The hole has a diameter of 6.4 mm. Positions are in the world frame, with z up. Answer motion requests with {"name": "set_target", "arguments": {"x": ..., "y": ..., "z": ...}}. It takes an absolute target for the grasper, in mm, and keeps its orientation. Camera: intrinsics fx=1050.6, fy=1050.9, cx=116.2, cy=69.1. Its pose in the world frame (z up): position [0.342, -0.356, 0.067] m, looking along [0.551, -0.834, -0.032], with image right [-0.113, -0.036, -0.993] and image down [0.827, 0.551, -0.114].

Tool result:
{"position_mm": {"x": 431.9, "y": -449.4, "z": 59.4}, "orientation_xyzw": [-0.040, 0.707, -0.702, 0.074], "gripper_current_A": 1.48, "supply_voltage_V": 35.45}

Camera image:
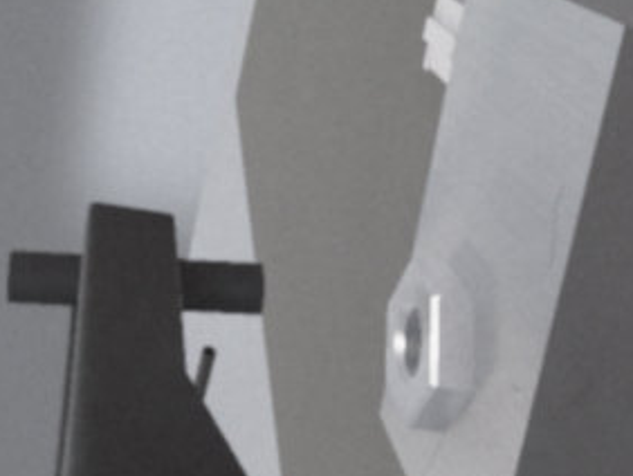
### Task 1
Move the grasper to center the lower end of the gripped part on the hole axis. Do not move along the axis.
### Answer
{"name": "set_target", "arguments": {"x": 415.9, "y": -428.3, "z": 59.4}}
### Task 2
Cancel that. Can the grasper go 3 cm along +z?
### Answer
{"name": "set_target", "arguments": {"x": 431.9, "y": -449.4, "z": 89.4}}
